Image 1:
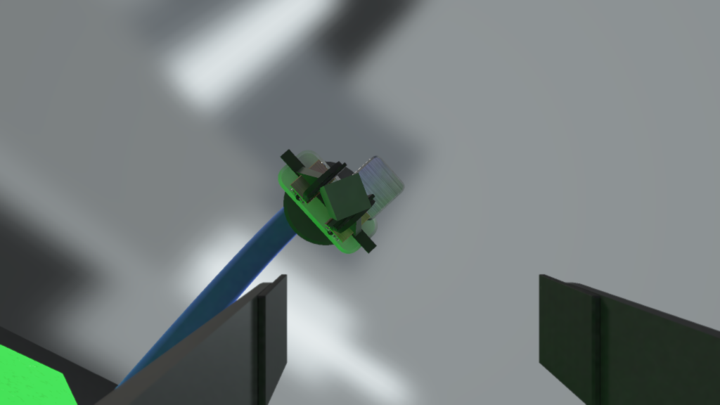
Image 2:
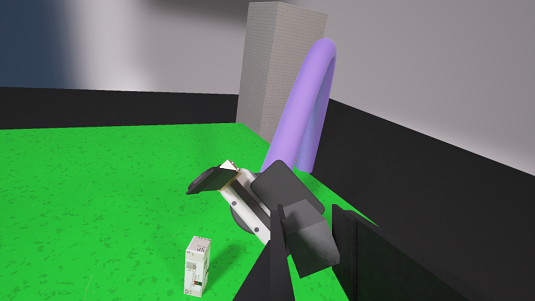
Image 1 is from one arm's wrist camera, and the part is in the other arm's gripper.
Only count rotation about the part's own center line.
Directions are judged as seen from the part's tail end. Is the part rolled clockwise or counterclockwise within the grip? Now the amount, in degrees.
counterclockwise, 21°
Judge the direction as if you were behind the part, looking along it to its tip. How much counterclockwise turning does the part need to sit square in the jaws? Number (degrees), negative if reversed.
-21
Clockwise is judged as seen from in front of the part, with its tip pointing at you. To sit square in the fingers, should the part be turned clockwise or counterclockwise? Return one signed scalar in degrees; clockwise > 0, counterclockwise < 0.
-21
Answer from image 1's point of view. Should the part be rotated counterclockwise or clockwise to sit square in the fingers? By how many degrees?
counterclockwise, 21°
